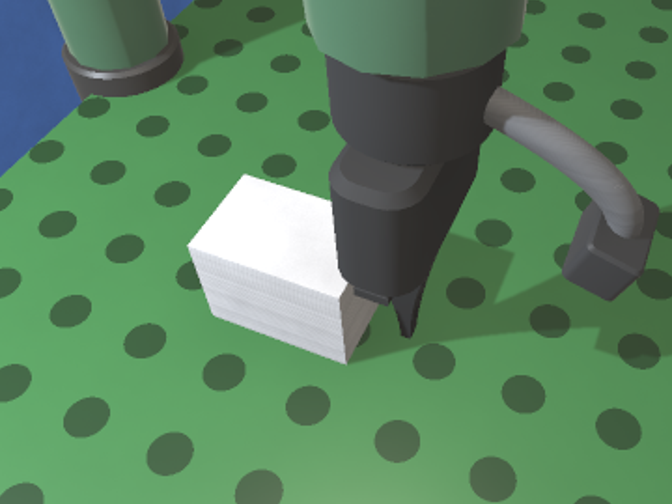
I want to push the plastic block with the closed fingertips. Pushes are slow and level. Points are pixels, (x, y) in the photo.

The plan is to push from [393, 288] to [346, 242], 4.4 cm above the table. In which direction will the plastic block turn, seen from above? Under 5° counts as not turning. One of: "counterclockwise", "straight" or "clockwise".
counterclockwise
